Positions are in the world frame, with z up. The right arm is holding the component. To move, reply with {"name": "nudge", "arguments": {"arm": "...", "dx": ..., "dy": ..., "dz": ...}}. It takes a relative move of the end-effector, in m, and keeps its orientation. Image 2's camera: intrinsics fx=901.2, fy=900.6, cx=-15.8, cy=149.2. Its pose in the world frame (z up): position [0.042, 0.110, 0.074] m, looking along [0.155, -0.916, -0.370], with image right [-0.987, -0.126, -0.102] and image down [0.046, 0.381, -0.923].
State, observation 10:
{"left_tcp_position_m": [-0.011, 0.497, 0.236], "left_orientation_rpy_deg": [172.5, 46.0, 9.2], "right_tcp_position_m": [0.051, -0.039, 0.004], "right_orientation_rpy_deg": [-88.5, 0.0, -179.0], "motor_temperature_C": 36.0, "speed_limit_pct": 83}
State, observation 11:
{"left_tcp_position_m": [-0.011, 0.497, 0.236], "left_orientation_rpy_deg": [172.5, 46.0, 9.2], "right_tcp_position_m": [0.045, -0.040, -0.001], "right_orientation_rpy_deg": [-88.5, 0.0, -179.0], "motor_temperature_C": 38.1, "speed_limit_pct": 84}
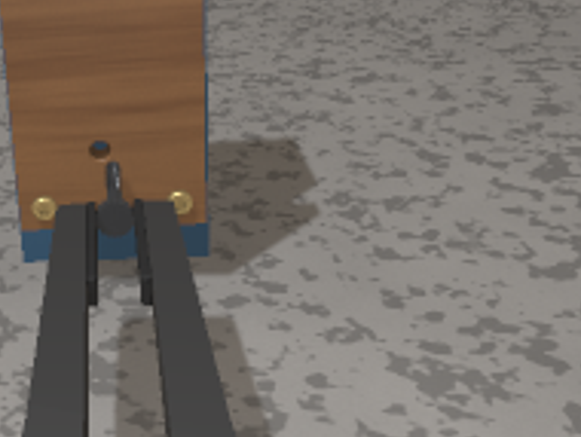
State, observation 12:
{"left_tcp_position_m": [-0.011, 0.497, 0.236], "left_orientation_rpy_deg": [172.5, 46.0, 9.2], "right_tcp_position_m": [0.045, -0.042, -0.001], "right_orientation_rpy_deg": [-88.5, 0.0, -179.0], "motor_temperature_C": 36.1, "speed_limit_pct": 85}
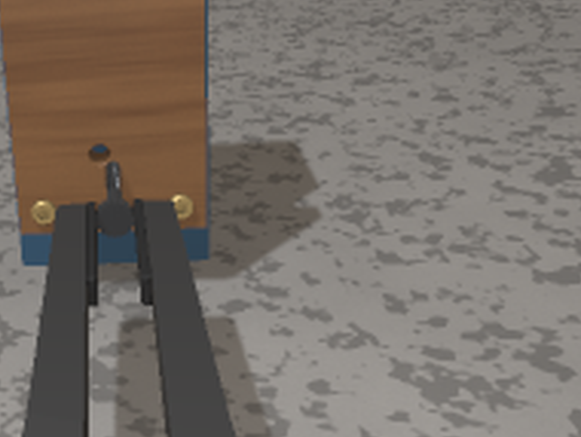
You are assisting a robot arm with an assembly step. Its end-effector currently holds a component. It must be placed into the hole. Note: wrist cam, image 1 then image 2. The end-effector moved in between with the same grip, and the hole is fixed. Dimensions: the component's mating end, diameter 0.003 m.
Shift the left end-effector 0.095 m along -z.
{"name": "nudge", "arguments": {"arm": "left", "dx": 0.000, "dy": 0.000, "dz": -0.095}}
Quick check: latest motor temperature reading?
36.1 C
